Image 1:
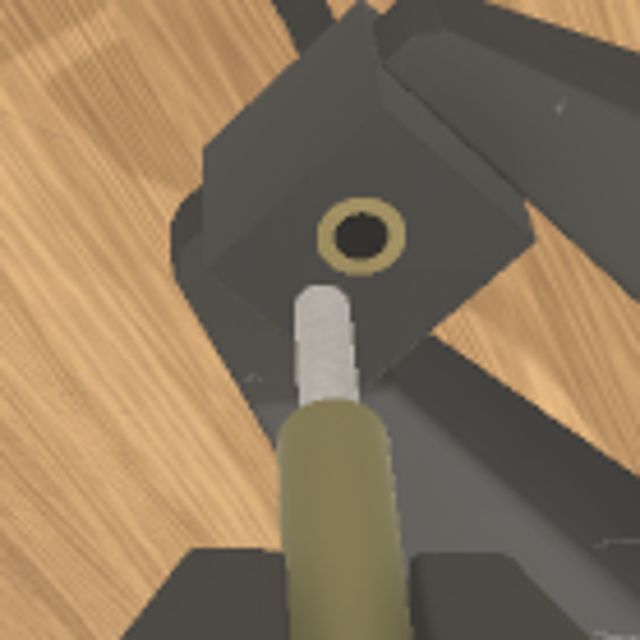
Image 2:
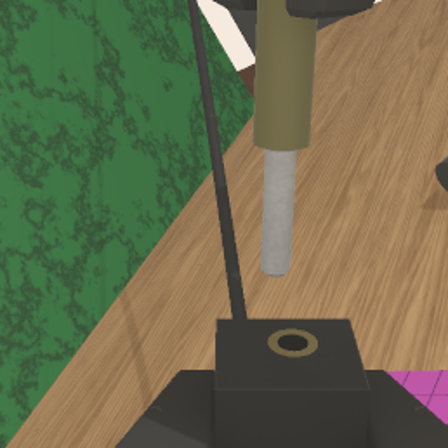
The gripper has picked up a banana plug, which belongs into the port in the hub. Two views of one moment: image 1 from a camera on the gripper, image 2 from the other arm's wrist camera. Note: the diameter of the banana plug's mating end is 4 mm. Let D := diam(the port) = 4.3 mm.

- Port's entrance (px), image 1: [361, 236]
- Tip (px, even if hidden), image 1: [321, 304]
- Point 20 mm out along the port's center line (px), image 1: [383, 387]
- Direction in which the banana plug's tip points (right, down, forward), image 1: [-0.02, -0.46, 0.89]
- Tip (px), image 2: [275, 272]
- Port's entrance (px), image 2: [292, 342]
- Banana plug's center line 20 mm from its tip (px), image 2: [281, 127]
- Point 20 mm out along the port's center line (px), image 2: [298, 208]
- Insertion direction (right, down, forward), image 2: [0.00, 0.91, 0.41]
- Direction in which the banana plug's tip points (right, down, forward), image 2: [-0.02, 0.93, 0.37]
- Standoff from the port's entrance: 9.5 mm
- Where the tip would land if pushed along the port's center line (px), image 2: [273, 332]
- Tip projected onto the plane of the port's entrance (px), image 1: [314, 237]
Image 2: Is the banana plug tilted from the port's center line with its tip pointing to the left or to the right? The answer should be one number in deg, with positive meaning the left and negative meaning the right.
+1
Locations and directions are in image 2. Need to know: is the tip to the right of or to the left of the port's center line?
Left
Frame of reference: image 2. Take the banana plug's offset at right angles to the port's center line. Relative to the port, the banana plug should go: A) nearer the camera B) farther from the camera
A
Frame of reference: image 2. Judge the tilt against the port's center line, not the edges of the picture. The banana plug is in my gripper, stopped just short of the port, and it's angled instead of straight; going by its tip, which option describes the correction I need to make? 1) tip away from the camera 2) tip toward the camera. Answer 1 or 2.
1
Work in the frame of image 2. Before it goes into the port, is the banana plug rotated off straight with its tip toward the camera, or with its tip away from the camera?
It's rotated with its tip toward the camera.
